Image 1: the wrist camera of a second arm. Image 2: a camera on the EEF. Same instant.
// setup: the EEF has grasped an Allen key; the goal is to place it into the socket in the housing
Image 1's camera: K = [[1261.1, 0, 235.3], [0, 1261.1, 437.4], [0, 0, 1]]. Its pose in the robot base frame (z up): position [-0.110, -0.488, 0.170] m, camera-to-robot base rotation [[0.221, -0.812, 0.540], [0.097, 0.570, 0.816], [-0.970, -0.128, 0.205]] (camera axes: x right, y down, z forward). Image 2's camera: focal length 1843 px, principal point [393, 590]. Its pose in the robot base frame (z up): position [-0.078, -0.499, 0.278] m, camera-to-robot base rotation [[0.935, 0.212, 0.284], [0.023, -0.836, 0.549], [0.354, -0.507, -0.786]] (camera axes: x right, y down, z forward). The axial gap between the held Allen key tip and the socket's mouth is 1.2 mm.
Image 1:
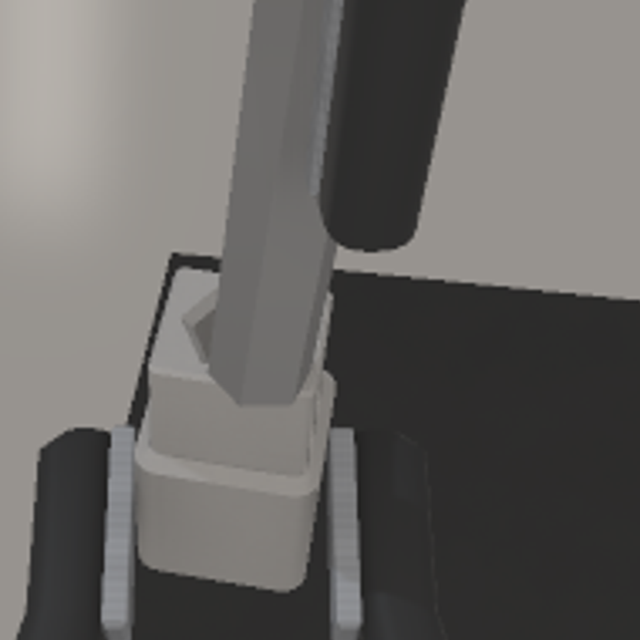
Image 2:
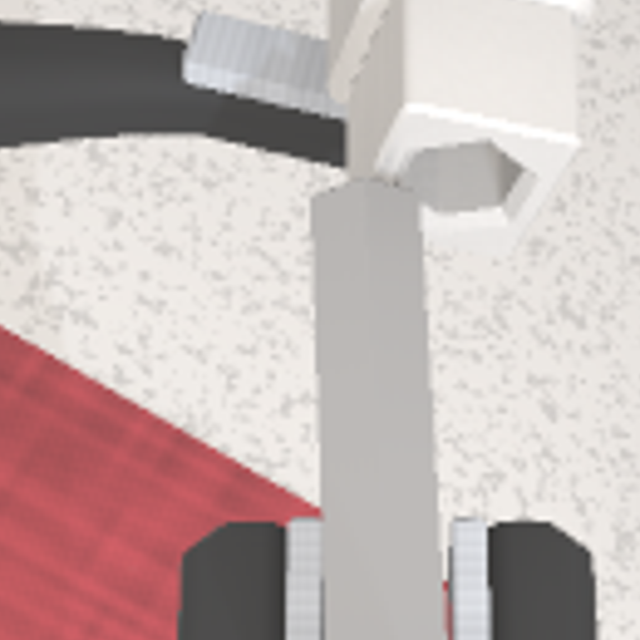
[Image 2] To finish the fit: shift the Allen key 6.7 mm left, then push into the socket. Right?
No. That move goes the wrong way. Swing the Allen key's back end 2° left and 4° closer to the camera, pivoting on its tip. Turn it 18° clockwise, as seen from its back end. Shift the Allen key 6.7 mm right. Then push it straight in.
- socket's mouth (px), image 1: [243, 327]
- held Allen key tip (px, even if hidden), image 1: [258, 376]
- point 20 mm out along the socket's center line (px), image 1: [254, 144]
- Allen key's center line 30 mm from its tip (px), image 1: [312, 60]
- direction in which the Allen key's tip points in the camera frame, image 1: [-0.10, 0.65, 0.76]
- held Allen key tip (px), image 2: [364, 206]
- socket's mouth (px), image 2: [460, 189]
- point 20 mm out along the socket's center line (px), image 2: [466, 437]
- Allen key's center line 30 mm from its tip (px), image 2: [384, 608]
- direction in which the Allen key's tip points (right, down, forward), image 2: [-0.05, -0.93, 0.36]
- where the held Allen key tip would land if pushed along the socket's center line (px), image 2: [364, 192]
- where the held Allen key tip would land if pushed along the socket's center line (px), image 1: [258, 385]
